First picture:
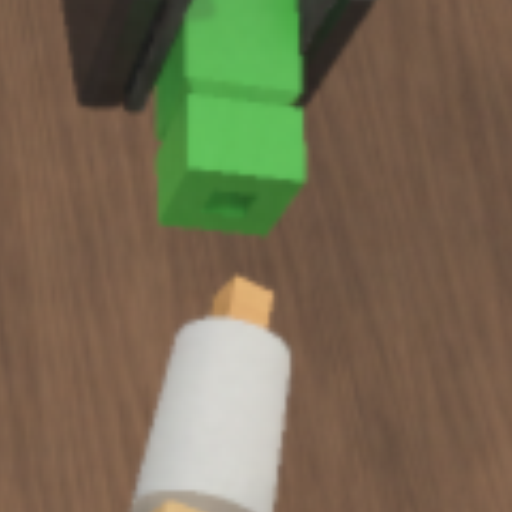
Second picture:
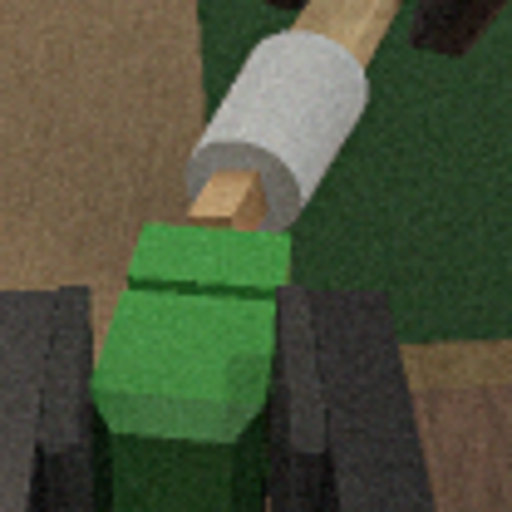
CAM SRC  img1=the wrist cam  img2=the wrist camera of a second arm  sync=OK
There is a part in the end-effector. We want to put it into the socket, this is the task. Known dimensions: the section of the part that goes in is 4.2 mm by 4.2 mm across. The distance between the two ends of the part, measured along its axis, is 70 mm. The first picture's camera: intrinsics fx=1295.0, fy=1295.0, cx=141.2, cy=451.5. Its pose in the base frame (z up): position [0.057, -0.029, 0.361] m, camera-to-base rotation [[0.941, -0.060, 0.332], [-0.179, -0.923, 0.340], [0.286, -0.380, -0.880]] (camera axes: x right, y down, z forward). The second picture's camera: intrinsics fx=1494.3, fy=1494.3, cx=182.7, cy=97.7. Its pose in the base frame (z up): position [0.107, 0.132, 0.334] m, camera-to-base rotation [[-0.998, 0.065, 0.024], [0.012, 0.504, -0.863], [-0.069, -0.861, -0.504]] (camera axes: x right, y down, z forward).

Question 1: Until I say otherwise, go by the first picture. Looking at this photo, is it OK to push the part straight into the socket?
No. Swing the part's back end 10° to the right and 13° away from the viewer, pivoting on its tip. Roll it 12° anticlockwise, as seen from its back end. Move the part 0.12 cm to the left and 0.07 cm toward the viewer. Then push it straight in.

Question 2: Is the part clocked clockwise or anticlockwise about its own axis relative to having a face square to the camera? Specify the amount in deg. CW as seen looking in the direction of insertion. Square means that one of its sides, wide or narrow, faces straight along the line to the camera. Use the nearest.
Can't tell exactly from this view: probably between 41° clockwise and 6° anticlockwise. I'd look again from closer, or from another side.
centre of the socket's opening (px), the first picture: (229, 203)
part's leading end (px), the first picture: (244, 293)
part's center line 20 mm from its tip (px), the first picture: (210, 471)
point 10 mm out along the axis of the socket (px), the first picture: (231, 296)
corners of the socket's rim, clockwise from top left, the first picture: (213, 190), (258, 195), (244, 216), (200, 212)
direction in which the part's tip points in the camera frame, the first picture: [0.19, -0.86, 0.48]
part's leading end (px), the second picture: (215, 234)
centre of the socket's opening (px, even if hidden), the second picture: (216, 291)
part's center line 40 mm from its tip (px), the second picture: (349, 12)
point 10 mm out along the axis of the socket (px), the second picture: (231, 229)
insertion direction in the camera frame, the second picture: [-0.15, 0.42, -0.90]
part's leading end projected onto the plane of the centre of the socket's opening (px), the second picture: (200, 293)
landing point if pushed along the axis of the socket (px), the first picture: (241, 206)

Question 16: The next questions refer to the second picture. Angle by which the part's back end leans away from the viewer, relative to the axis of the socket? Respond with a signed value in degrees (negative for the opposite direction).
-11

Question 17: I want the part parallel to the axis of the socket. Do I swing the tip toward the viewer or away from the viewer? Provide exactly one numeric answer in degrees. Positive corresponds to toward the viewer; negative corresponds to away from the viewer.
11
